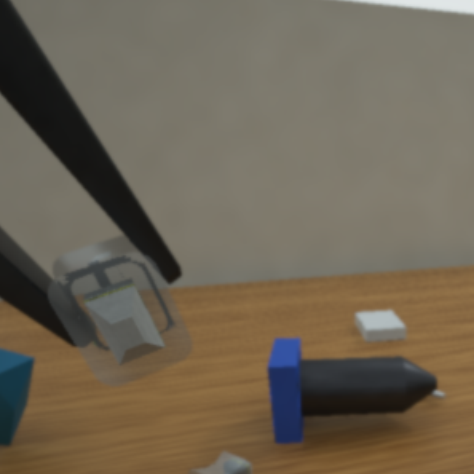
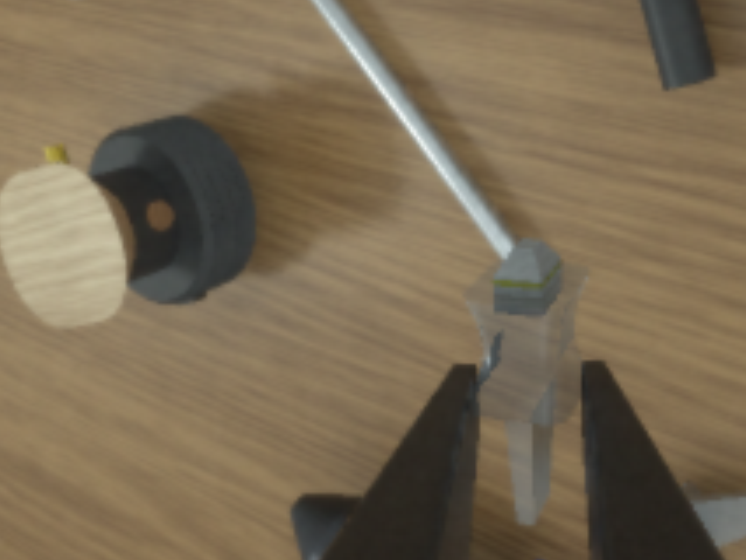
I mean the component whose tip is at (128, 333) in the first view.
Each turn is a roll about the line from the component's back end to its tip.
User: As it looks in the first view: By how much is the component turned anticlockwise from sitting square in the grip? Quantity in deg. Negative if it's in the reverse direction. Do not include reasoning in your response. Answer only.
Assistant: -16
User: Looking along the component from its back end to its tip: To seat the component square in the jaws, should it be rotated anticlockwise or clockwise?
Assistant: clockwise
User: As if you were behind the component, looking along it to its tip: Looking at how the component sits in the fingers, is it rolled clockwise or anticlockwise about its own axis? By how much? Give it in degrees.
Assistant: 16° anticlockwise
